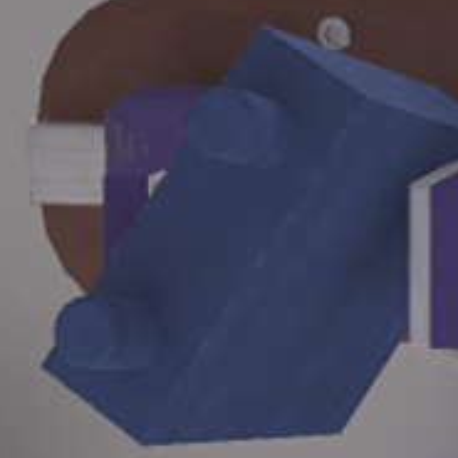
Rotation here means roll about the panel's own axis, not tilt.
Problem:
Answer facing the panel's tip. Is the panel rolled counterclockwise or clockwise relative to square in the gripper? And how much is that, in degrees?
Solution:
Clockwise, 32°

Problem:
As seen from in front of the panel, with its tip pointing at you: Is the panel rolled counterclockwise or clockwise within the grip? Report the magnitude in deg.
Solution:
Clockwise, 32°

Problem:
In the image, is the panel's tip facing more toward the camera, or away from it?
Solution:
Toward
